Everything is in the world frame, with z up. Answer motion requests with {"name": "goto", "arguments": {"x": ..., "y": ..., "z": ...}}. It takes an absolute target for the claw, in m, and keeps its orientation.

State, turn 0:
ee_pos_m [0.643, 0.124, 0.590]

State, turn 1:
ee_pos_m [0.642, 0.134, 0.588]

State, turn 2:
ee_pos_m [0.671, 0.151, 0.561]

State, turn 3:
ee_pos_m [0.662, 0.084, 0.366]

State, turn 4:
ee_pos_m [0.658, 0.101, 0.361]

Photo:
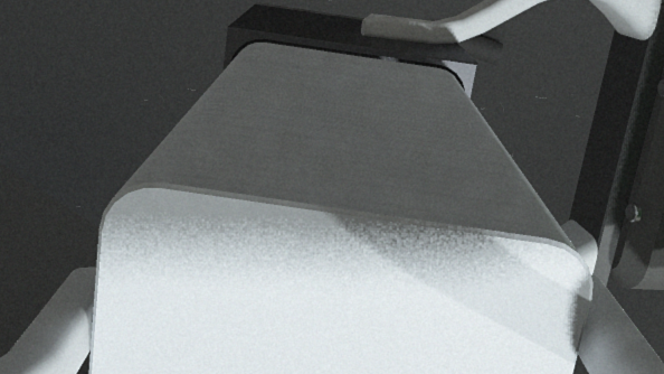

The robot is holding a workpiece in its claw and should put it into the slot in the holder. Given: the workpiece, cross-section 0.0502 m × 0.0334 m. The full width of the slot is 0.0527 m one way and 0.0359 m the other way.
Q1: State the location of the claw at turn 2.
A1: [0.671, 0.151, 0.561]
